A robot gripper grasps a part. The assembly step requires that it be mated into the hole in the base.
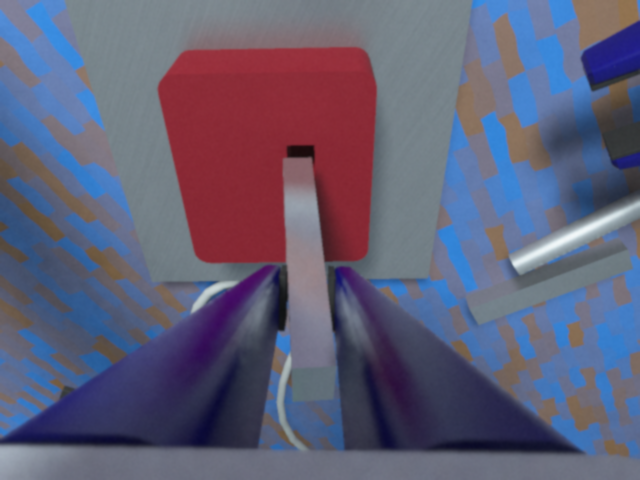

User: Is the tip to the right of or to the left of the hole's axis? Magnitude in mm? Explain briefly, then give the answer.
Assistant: Tip at (297, 175), hole at (301, 163)
Gap along the axis ≈ 11.2 mm
Pushed straight in, it lands at (298, 163)
Its miss has a component of 3.2 px to the left
Scale that way ≈ 2.21 px/mm
Offset = 3.2 / 2.21 = 1.4 mm
Answer: Left, 1.4 mm
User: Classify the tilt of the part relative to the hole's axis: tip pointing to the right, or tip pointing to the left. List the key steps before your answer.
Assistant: Tip at (297, 175)
50 mm back along its center line: (303, 257)
If it were straight, that would be at (291, 247)
The difference has a component of 12.5 px to the right
At about 2.81 px/mm, that's 12.5 / 2.81 = 4.4 mm
Its tail end leans asin(4.4 / 50) = 5° that way, so its tip points to the left
Answer: Left
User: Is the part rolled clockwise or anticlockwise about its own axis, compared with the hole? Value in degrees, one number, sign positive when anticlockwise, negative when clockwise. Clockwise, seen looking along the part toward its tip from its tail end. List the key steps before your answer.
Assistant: Across its tip, its midline runs from (283, 176) to (311, 175)
Matched to the hole, that would run from (283, 176) to (311, 174)
So it's rolled about 2° clockwise
Answer: -2
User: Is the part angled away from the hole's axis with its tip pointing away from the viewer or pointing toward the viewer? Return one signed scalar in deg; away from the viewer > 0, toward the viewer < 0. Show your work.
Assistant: If it were straight, the part would be seen about 30° from end-on
It's seen about 36° from end-on
Its tail end leans 36 - 30 = 6° away from the viewer, so its tip points toward the viewer
Answer: -6
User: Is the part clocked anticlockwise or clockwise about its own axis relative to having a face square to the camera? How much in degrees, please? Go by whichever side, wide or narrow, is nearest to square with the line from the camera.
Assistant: Clockwise, 4°
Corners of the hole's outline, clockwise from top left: (286, 145), (314, 144), (315, 181), (288, 181)
